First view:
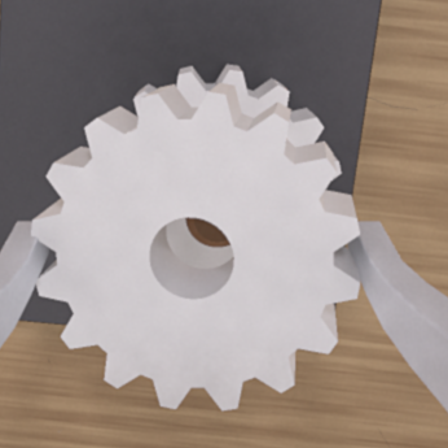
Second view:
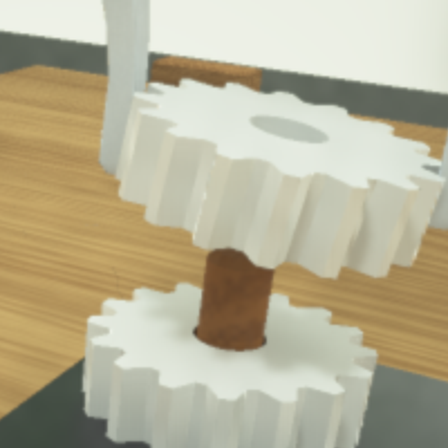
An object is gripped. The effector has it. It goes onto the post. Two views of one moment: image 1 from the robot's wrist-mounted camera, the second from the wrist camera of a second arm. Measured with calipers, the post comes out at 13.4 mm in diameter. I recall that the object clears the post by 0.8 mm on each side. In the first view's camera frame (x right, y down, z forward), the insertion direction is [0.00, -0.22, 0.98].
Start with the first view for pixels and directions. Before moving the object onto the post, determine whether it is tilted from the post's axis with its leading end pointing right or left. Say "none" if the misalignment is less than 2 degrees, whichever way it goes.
right
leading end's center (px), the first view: (203, 232)
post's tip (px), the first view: (217, 219)
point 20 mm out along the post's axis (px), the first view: (220, 250)
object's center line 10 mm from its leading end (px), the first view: (196, 247)
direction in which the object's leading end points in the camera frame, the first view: [0.14, -0.21, 0.97]
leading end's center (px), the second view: (263, 210)
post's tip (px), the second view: (242, 251)
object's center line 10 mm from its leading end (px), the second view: (279, 160)
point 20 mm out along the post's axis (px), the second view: (257, 149)
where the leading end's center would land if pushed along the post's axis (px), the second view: (257, 253)
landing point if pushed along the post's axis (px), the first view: (203, 219)
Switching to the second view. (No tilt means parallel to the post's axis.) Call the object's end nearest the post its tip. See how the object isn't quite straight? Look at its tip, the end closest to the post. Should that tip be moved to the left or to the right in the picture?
Right
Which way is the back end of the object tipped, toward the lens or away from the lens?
Toward the lens
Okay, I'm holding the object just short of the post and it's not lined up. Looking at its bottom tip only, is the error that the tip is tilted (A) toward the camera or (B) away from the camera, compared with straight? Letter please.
B
